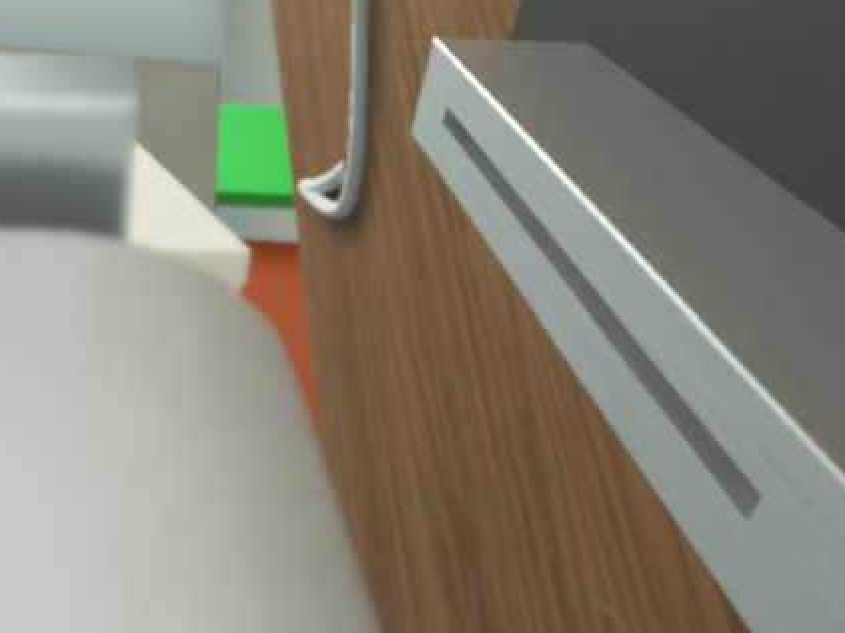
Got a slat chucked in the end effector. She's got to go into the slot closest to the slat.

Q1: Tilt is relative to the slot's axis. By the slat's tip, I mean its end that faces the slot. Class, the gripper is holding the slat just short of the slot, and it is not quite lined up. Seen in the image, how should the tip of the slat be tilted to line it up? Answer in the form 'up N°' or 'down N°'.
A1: up 4°
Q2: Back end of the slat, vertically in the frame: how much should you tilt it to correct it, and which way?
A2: 4°, down
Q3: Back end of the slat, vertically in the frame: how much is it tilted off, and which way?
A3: 4°, up
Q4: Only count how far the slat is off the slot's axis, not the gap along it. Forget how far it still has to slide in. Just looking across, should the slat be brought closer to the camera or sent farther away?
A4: closer
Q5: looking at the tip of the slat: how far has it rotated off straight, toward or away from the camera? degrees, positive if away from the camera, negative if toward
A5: -6°
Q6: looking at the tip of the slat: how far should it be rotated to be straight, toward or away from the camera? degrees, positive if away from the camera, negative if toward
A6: +6°
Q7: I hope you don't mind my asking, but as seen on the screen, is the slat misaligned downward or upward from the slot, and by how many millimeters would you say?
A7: Upward, 7.9 mm
